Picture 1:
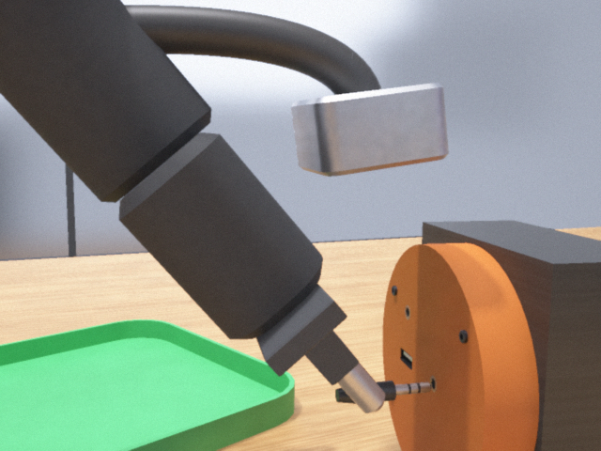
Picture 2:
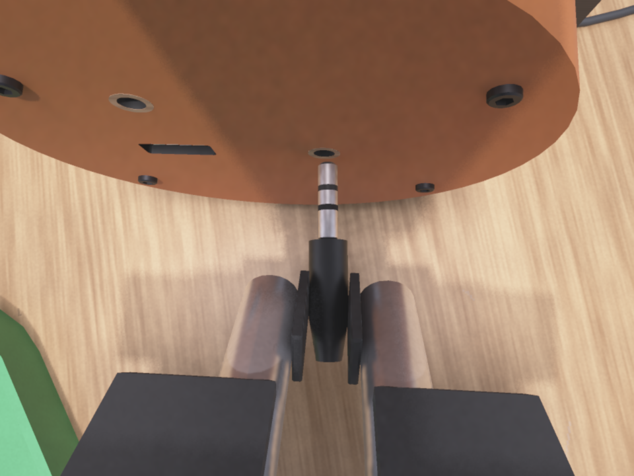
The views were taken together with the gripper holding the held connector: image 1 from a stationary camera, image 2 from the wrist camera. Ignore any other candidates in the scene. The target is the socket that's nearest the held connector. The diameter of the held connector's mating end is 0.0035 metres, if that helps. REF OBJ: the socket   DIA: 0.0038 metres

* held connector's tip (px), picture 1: (429, 386)
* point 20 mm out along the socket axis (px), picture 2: (320, 265)
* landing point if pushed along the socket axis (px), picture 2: (327, 154)
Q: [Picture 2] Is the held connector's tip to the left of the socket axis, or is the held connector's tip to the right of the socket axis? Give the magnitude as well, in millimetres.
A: right, 0.7 mm
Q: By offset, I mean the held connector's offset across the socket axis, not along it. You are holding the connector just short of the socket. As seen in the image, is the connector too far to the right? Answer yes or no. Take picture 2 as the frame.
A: Yes
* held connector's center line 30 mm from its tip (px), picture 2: (328, 335)
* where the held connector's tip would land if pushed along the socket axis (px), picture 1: (434, 386)
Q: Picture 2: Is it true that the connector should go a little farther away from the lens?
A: No
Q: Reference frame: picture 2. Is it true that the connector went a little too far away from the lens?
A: Yes
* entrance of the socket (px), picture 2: (324, 153)
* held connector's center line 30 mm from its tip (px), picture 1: (348, 394)
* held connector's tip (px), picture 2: (327, 163)
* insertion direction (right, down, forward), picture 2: [0.03, -0.99, 0.14]
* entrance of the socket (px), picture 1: (433, 383)
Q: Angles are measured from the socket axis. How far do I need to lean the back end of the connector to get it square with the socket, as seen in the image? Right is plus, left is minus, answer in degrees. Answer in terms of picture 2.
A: -2°
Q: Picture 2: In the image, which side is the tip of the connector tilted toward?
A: Left
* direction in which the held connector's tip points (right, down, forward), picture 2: [0.00, -0.99, 0.14]
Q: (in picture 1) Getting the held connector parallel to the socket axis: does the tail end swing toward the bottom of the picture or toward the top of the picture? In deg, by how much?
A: up, 1 degree
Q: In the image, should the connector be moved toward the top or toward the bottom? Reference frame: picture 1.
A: Top
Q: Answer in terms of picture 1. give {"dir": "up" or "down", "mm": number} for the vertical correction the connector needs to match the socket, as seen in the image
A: {"dir": "up", "mm": 1.0}
